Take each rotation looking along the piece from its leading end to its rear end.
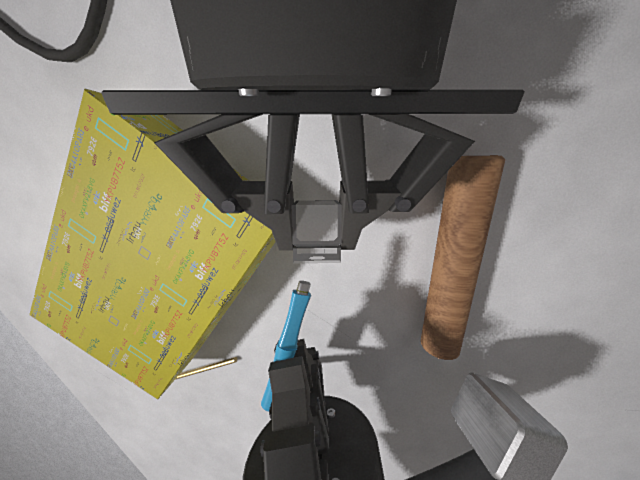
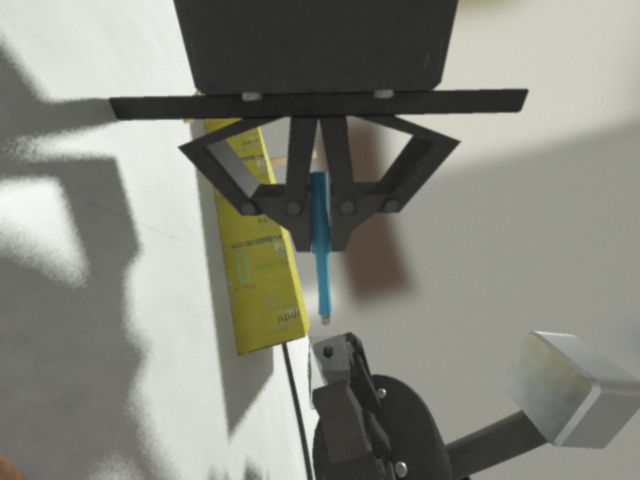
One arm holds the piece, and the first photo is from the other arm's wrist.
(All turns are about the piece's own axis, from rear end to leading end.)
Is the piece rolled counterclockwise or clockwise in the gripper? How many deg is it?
13° counterclockwise
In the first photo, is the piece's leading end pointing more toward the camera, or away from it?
Toward
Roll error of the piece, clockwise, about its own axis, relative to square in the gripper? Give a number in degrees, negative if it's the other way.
-13
